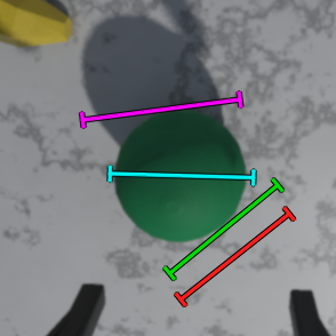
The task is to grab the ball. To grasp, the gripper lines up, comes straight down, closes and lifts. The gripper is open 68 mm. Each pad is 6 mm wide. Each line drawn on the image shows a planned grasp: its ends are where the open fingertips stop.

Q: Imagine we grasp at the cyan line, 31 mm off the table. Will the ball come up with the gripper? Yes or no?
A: Yes
